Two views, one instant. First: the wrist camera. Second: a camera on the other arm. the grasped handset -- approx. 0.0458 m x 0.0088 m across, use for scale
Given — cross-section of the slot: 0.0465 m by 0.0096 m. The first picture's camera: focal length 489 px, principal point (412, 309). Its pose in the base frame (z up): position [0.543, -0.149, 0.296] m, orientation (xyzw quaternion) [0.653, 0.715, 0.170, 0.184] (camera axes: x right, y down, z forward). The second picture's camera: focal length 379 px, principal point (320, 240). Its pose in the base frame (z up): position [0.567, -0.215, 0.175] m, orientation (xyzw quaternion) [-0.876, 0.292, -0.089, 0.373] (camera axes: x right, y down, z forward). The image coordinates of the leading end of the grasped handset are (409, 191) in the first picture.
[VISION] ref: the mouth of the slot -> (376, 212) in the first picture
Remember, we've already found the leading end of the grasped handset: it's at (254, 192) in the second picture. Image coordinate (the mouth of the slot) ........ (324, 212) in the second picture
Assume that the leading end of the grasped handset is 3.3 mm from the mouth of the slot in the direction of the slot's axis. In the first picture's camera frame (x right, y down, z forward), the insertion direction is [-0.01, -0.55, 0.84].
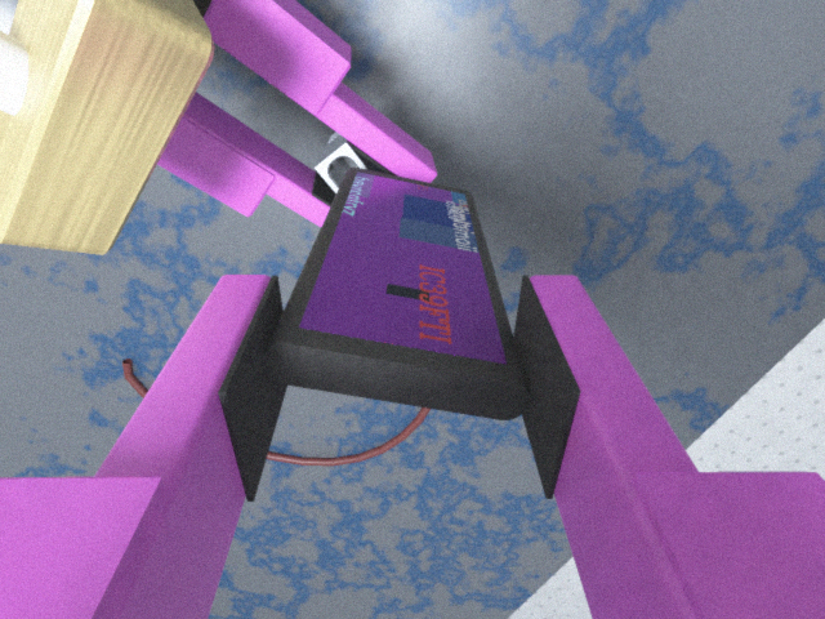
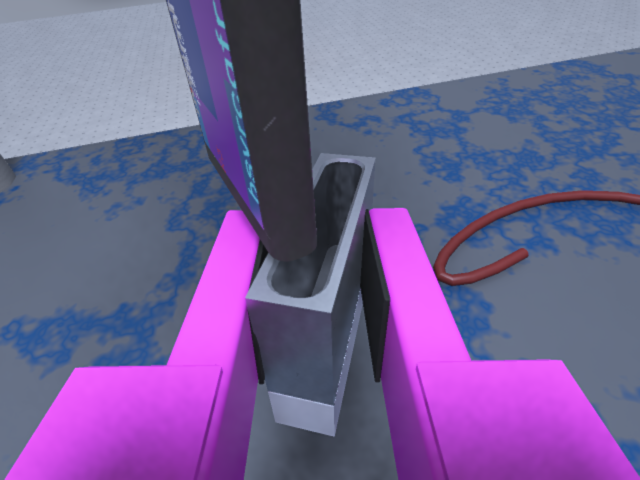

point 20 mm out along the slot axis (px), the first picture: (373, 235)
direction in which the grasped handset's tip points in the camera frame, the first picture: [0.01, -0.52, 0.85]
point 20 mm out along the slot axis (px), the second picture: (321, 119)
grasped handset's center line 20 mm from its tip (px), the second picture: (235, 98)
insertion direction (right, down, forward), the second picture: [0.04, 0.77, 0.64]
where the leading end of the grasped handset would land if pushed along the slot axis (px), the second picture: (256, 205)
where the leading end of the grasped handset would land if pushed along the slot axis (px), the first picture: (409, 187)

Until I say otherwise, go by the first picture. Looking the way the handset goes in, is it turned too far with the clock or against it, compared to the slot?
Against it

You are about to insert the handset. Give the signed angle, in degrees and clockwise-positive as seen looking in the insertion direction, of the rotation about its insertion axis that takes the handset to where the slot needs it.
+42°

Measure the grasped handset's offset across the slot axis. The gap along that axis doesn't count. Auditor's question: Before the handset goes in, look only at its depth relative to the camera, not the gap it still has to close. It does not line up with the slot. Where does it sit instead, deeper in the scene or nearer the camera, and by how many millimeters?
Nearer the camera, 10 mm

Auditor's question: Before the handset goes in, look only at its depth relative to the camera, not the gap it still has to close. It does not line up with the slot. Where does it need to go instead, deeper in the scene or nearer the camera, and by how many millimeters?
Deeper in the scene, 10 mm

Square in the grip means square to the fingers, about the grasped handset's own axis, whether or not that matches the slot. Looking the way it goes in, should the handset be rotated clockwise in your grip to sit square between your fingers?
No

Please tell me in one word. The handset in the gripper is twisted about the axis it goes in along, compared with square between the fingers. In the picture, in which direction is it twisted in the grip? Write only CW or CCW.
CW

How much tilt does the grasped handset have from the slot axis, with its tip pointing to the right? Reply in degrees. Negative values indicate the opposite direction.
1

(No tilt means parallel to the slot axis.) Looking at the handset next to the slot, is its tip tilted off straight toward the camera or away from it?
Its tip is tilted off away from the camera.

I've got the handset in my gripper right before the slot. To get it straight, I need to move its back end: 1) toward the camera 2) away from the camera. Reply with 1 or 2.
2

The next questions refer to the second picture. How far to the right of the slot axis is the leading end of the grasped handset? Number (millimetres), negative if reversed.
-14

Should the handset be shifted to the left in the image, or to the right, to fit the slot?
It should be shifted to the right.

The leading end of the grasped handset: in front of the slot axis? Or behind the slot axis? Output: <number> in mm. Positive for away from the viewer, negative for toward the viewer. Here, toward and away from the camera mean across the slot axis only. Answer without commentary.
5
